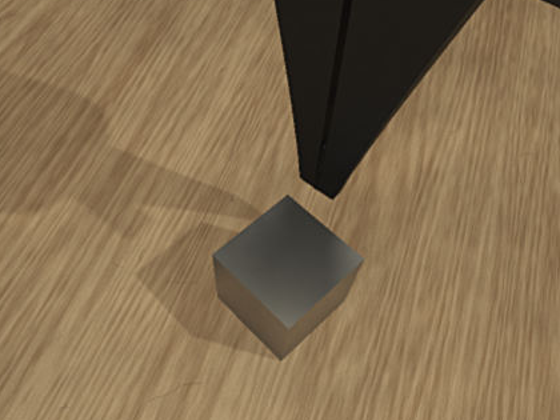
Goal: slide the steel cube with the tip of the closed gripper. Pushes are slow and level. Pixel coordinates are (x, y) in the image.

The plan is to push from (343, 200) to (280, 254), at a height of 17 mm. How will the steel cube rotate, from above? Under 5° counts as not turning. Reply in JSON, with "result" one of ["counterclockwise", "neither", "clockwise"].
{"result": "counterclockwise"}
